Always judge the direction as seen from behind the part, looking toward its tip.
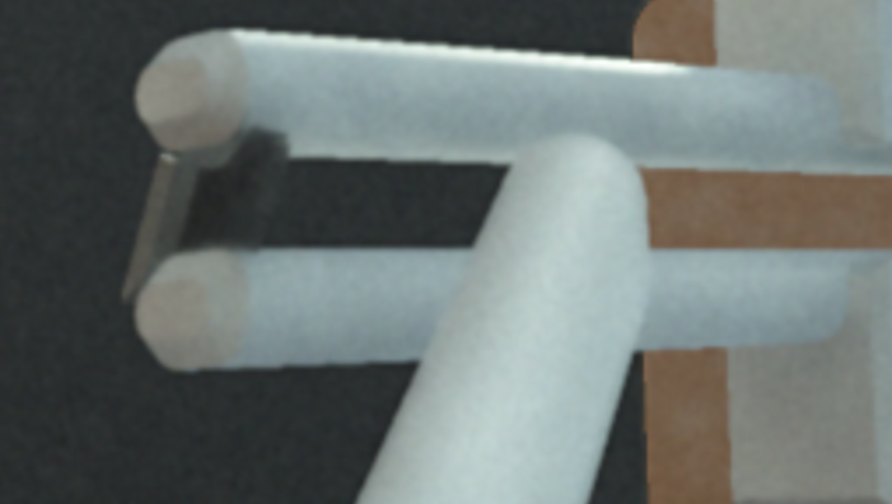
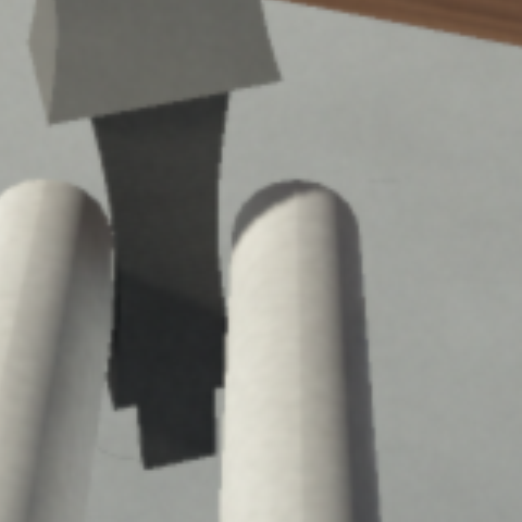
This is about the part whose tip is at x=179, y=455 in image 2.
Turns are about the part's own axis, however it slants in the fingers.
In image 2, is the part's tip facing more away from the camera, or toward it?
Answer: away

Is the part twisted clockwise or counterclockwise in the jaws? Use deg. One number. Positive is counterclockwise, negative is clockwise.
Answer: 14

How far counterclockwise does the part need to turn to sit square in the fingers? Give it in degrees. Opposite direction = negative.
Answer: -14
